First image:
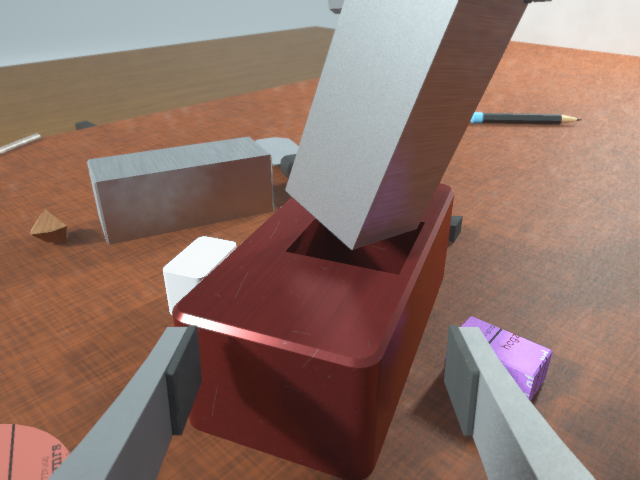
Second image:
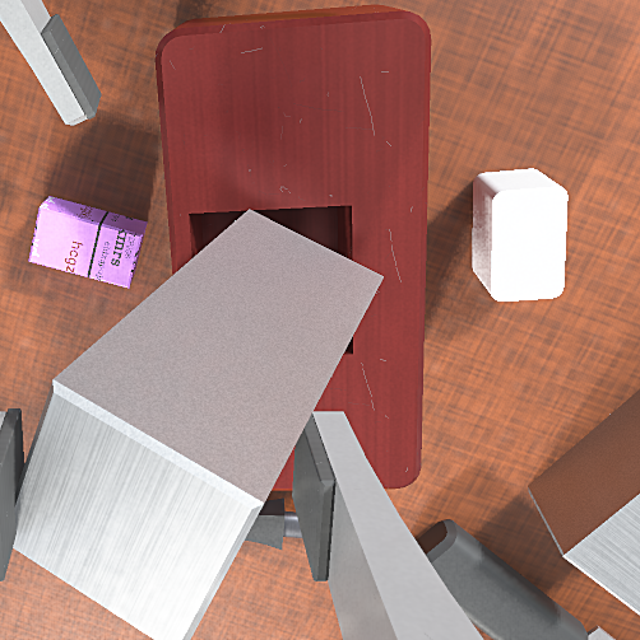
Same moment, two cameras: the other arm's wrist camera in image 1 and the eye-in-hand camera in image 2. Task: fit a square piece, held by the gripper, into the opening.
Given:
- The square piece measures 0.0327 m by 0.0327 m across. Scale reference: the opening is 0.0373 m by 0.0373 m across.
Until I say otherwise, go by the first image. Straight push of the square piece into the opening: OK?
No. Swing the square piece's rear end 17 degrees to the left and 5 degrees further from the camera, pivoting on its leading end. Turn it 25 degrees anticlockwise, as seen from its rear end. Shift the square piece 3 mm to the right and 2 mm nearer to the camera. Then guide it straight in.
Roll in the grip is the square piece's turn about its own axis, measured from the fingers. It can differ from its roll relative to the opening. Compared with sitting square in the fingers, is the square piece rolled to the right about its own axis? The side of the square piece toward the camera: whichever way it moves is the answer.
No
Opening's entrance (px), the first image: (358, 236)
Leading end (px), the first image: (351, 212)
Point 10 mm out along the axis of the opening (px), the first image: (359, 209)
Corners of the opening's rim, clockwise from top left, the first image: (326, 205), (425, 222), (398, 274), (285, 251)
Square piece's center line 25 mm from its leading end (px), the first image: (377, 146)
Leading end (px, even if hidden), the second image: (287, 300)
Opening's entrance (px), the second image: (272, 285)
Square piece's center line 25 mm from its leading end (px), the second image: (253, 345)
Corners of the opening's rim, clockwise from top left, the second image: (188, 213), (352, 205), (353, 354), (199, 358)
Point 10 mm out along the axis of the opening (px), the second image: (273, 300)
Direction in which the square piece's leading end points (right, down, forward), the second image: [0.40, -0.34, 0.85]
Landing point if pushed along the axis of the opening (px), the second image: (286, 288)
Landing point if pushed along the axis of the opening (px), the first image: (350, 233)
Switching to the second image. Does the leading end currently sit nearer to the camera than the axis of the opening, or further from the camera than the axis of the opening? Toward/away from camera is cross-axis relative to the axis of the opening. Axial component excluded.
Further
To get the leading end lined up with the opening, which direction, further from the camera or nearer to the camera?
Nearer
